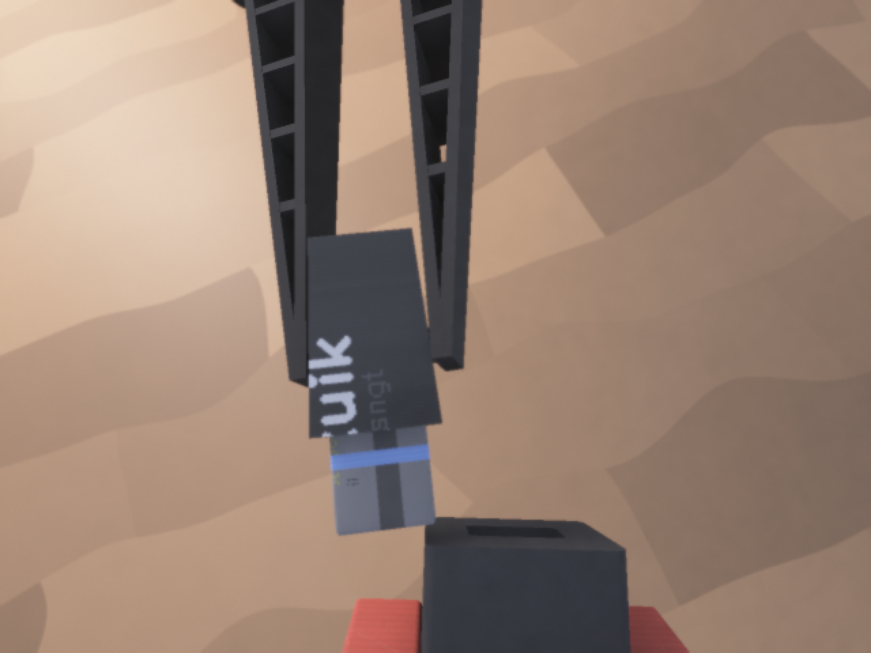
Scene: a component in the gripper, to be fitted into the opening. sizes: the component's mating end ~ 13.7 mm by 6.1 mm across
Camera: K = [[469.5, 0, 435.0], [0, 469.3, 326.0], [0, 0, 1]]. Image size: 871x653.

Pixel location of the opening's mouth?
(513, 531)
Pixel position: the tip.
(387, 525)
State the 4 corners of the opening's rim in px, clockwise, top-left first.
(465, 525), (554, 528), (567, 538), (469, 535)
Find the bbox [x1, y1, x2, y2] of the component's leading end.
[337, 516, 434, 536]
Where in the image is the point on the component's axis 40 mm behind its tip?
(364, 257)
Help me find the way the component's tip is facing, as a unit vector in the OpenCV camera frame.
[0.11, 0.97, -0.21]
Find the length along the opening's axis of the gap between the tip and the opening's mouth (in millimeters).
1.7 mm
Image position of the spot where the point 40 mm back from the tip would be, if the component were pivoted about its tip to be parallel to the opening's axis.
(401, 255)
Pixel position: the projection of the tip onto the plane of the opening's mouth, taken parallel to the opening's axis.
(387, 538)
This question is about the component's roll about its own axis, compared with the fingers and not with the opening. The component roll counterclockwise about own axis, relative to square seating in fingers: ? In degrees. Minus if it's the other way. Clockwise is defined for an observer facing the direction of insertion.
16
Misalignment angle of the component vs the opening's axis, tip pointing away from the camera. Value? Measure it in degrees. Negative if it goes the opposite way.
0
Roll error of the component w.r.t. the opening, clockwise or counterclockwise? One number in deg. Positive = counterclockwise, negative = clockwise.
0
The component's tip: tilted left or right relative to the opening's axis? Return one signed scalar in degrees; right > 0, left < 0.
8
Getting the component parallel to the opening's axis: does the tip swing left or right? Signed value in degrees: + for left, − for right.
8
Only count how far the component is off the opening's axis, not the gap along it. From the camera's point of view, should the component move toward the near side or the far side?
Toward the far side.
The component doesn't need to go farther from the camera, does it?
Yes, it does.
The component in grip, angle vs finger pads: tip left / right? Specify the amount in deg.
0°
